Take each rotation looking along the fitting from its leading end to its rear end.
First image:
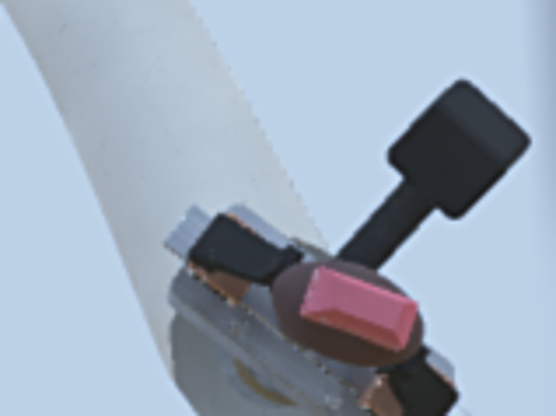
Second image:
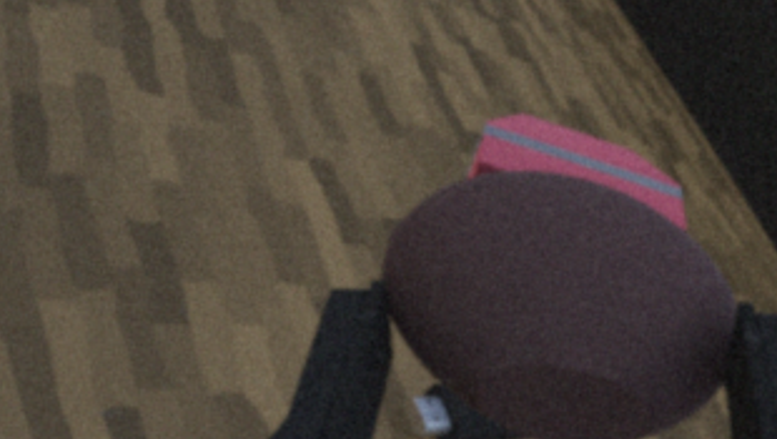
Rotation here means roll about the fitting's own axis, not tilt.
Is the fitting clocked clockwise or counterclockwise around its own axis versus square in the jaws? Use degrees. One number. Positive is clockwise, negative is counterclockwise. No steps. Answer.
-18
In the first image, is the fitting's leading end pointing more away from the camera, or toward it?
Toward
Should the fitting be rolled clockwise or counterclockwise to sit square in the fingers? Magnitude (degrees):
Clockwise, 18°
